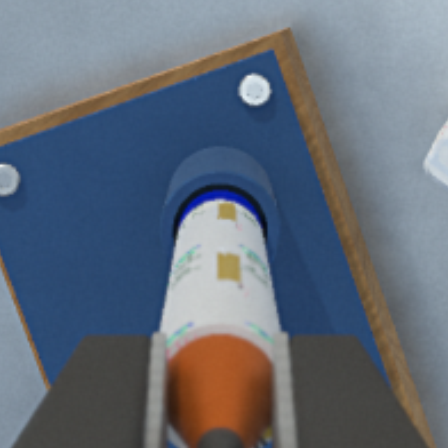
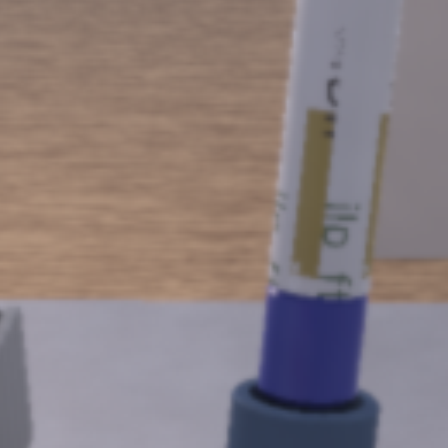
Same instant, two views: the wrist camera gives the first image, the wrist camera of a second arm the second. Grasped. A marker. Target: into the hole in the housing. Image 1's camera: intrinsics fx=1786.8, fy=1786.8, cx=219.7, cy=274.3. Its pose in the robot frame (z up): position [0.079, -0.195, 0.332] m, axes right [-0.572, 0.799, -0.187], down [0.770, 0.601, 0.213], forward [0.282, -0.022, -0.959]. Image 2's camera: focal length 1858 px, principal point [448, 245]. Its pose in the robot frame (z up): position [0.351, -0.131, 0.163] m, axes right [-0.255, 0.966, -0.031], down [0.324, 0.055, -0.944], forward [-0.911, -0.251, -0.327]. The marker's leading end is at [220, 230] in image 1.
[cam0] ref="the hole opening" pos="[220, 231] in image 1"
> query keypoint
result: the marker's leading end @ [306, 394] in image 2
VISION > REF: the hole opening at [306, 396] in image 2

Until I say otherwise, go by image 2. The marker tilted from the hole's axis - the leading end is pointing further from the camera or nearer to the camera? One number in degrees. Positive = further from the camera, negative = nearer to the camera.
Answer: 0
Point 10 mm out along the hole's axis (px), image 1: [220, 239]
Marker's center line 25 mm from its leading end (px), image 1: [220, 253]
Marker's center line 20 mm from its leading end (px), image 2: [323, 238]
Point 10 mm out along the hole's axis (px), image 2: [315, 318]
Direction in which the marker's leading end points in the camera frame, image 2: [-0.12, 0.97, 0.20]
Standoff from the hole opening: 0 mm
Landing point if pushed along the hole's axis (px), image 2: [306, 396]
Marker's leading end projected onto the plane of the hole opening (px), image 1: [220, 230]
